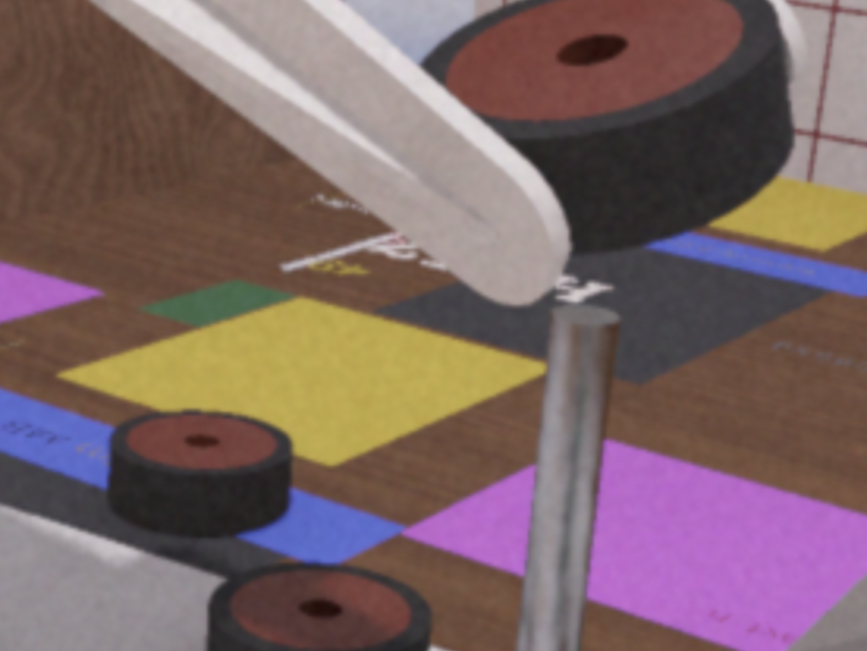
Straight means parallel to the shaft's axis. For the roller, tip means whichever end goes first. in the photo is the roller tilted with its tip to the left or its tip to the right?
right
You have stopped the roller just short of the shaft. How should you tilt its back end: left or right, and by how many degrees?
Right, 15°
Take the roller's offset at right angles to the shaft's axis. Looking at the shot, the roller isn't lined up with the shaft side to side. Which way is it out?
Right
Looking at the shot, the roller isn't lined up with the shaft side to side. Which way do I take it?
Left
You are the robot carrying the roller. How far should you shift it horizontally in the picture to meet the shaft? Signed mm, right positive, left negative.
-1 mm
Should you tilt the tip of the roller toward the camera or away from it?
toward
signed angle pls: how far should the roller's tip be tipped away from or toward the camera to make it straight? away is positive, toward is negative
-16°
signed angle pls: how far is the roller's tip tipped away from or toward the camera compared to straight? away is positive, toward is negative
+16°
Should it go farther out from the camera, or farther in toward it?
Farther in toward the camera, 7 mm.
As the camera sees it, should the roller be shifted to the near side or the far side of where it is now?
the near side
